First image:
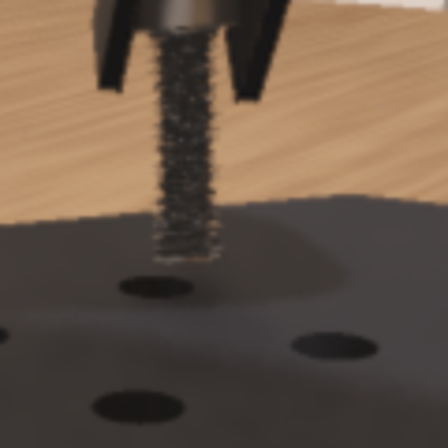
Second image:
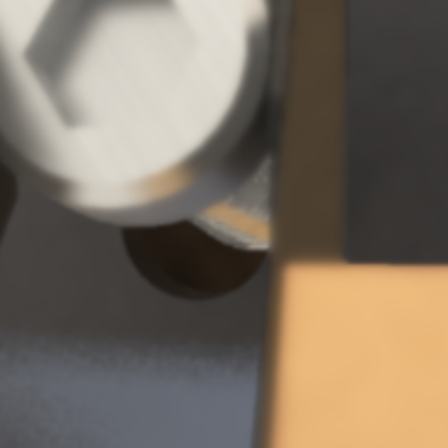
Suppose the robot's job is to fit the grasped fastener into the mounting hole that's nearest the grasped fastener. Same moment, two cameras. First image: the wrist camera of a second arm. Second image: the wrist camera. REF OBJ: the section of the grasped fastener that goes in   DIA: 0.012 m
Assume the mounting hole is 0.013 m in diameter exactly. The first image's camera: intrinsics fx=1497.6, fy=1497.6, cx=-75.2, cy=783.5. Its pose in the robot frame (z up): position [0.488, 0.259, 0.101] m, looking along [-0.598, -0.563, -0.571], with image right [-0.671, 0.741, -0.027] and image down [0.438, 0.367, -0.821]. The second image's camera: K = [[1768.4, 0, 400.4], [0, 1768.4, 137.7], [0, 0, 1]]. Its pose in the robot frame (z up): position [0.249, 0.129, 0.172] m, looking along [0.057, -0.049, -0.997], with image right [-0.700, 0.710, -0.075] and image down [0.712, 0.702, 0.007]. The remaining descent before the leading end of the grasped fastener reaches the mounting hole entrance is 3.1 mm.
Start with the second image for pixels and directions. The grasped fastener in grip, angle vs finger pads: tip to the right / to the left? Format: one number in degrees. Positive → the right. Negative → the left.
9
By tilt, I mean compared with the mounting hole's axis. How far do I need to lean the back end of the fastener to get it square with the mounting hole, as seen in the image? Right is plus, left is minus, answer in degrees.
3°
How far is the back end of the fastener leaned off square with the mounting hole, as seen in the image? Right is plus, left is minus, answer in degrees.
-3°
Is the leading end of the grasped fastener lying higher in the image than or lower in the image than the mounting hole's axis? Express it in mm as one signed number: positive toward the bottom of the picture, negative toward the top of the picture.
-4
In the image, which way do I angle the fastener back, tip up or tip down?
Tip up
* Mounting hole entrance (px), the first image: (155, 286)
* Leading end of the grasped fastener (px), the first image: (187, 260)
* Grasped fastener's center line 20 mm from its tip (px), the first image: (185, 132)
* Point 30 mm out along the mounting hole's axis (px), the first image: (167, 93)
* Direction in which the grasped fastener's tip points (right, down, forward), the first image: [0.09, 0.92, 0.39]
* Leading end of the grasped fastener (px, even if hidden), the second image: (260, 180)
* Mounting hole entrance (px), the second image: (196, 223)
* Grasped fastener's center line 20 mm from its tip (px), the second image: (203, 130)
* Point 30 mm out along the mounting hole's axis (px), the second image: (112, 247)
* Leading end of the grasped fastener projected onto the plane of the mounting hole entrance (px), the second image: (266, 178)
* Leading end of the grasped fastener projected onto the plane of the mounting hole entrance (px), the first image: (186, 278)
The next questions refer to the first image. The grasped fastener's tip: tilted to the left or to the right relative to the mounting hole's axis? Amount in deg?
5° right
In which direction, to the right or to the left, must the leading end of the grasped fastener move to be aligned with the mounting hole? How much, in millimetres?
5 mm left
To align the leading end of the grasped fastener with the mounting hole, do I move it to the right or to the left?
Left
